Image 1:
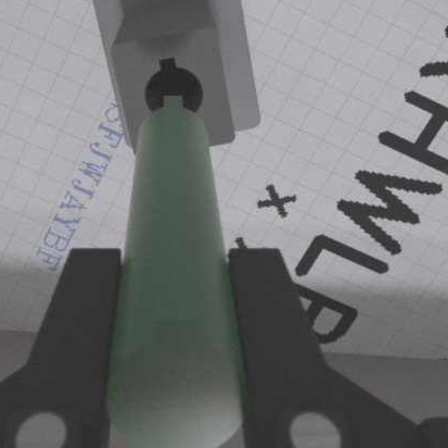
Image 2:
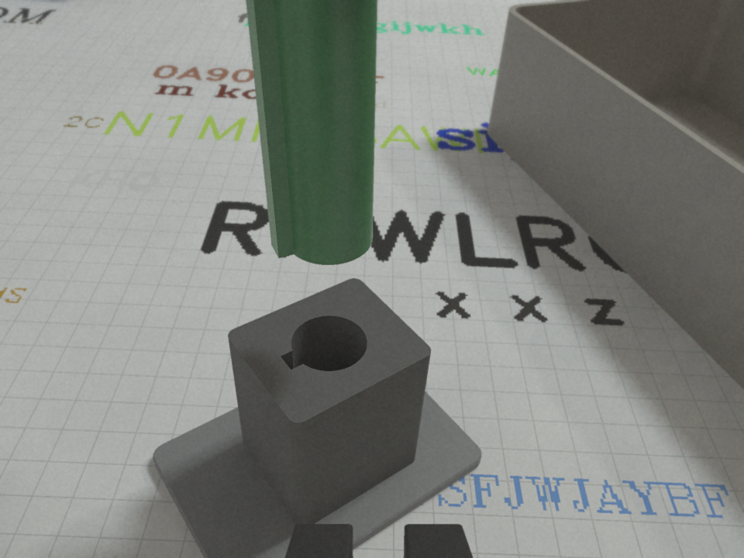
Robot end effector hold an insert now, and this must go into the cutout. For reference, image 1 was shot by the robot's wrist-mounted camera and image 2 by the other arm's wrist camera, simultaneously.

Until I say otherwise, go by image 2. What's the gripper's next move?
Roll the insert 11° anticlockwise, as seen from its back end. Then slide it straight in.

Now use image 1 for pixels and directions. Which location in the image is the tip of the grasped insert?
[172, 138]

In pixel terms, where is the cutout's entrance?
[173, 94]

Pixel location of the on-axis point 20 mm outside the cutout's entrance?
[173, 125]

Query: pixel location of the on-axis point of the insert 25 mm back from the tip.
[173, 195]

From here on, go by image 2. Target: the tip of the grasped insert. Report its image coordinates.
[329, 237]

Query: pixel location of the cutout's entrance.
[329, 342]

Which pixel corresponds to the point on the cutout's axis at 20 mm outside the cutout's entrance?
[329, 268]

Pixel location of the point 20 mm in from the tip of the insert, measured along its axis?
[326, 137]

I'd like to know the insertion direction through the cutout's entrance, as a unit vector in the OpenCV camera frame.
[-0.04, 0.75, 0.65]

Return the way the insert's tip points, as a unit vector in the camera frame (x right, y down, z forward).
[-0.02, 0.76, 0.65]

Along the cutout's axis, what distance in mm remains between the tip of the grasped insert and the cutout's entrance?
27.2 mm

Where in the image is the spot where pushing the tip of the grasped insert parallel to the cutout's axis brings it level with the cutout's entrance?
[329, 342]

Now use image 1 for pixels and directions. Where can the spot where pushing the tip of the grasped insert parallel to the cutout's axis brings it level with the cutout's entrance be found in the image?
[173, 94]

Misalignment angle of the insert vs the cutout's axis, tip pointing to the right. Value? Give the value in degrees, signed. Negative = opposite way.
-1
